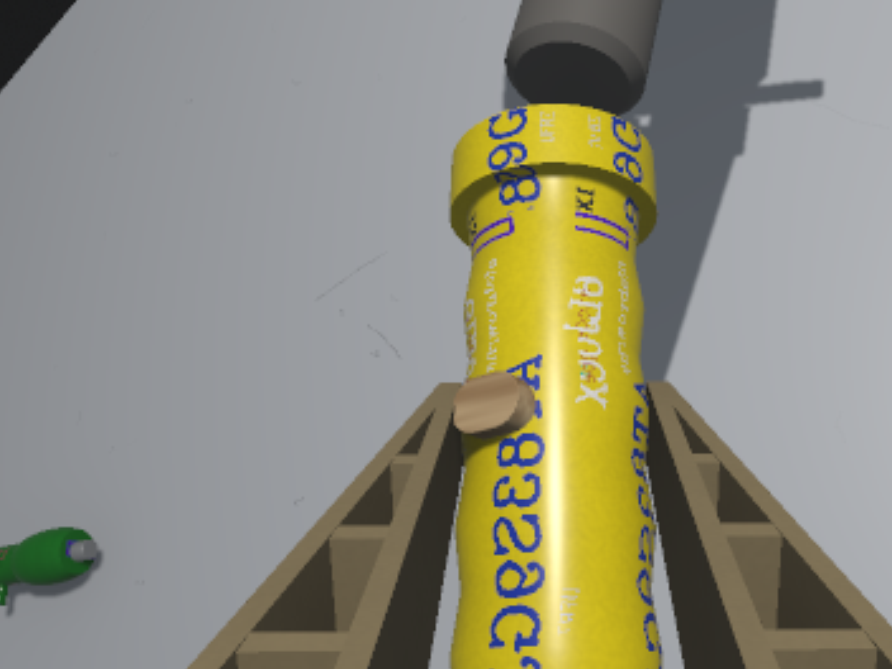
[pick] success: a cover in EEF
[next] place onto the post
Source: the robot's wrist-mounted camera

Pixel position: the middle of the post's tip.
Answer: (572, 84)
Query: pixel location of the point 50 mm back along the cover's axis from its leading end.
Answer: (555, 496)
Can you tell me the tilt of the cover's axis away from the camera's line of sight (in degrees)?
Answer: 56°
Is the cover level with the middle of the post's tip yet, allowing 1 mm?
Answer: No
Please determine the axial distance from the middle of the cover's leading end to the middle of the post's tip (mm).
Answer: 15.1 mm
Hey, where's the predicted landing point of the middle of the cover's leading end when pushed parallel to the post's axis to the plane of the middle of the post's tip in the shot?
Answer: (571, 88)
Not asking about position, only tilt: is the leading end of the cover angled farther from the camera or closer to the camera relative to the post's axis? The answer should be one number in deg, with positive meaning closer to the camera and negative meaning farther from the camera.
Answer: 1
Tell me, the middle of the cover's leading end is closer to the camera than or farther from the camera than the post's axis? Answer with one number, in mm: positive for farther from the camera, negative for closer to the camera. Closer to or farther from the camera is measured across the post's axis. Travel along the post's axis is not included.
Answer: 0.9
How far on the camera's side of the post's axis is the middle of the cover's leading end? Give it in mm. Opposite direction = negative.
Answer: -0.9
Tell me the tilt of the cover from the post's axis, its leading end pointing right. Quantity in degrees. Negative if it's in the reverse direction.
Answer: -12
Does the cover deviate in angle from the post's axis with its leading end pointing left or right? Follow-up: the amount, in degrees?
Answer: Left, 12°
